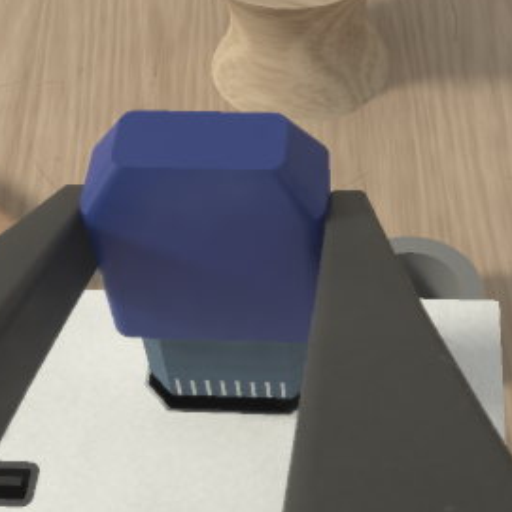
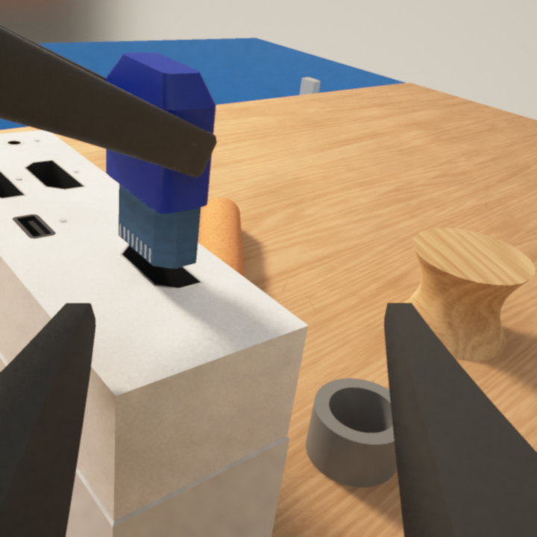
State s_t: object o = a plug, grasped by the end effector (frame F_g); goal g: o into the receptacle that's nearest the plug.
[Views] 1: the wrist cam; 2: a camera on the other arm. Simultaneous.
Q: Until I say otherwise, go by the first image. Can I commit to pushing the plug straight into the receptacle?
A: No. Shift the plug 0.7 mm left and 2.4 mm away from the camera. Then push it straight in.
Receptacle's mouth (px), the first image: (232, 380)
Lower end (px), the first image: (235, 368)
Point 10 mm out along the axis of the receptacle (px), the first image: (226, 339)
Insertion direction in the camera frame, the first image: [0.02, 0.59, 0.81]
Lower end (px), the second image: (152, 246)
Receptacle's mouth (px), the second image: (156, 264)
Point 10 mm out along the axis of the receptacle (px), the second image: (158, 229)
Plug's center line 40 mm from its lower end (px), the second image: (159, 80)
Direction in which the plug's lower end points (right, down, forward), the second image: [-0.13, 0.87, 0.47]
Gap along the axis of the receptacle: 6.2 mm
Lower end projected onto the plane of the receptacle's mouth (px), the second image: (151, 268)
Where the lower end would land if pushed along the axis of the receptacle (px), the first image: (239, 392)
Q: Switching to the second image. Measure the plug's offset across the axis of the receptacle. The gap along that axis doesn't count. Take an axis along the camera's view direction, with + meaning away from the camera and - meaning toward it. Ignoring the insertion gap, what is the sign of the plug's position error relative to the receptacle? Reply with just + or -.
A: -
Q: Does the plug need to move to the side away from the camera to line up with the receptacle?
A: Yes
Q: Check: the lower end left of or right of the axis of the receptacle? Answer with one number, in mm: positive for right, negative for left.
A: -1.2
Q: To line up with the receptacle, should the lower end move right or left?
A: Right
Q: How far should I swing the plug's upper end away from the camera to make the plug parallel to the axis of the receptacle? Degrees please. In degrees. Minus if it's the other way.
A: 0
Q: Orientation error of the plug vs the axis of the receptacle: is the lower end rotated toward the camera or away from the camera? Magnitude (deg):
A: 0°
